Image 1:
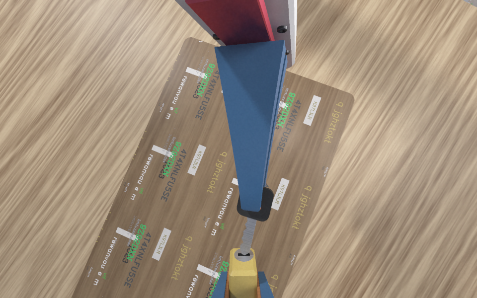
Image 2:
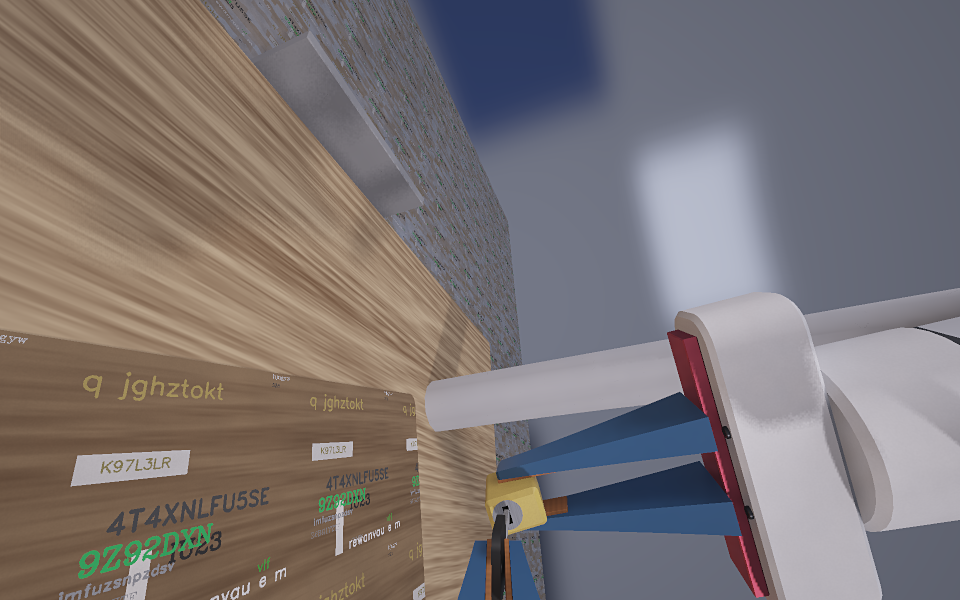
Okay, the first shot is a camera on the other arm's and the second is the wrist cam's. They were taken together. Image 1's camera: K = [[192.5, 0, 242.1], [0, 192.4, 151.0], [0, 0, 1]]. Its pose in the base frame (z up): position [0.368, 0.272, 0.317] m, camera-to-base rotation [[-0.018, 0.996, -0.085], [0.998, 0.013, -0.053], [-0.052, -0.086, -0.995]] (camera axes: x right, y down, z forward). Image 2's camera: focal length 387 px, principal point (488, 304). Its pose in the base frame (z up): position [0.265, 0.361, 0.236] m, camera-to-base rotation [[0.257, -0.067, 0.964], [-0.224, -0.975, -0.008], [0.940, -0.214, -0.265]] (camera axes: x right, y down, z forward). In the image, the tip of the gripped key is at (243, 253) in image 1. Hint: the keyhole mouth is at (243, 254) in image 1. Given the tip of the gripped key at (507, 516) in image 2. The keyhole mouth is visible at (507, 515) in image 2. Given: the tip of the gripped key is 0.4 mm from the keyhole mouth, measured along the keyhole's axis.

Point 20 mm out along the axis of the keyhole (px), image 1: (244, 228)
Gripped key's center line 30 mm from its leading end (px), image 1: (252, 213)
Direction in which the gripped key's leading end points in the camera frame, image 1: [-0.20, 0.97, 0.11]
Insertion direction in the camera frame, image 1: [0.00, 0.99, 0.16]
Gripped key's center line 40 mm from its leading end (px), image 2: (498, 559)
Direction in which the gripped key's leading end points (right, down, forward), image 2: [0.12, 0.16, 0.98]
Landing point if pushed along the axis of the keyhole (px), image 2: (507, 515)
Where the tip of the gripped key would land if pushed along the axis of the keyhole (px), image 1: (243, 254)
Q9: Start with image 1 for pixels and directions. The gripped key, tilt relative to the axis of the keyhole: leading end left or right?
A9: Left
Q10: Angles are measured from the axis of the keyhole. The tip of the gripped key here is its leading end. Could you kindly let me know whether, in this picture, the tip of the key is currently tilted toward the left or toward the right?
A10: The tip is tilted toward the left.
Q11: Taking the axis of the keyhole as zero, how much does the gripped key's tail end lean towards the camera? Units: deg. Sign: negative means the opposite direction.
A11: -3
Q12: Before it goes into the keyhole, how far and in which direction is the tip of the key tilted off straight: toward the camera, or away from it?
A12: 3° toward the camera
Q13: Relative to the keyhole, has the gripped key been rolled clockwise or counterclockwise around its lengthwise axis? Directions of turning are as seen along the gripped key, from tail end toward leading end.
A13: Clockwise
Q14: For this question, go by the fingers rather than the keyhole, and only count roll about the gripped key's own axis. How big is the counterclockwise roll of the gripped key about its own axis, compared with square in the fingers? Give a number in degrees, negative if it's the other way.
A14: -1
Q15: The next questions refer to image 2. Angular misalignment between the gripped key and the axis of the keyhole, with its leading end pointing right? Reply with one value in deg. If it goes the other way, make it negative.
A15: 6
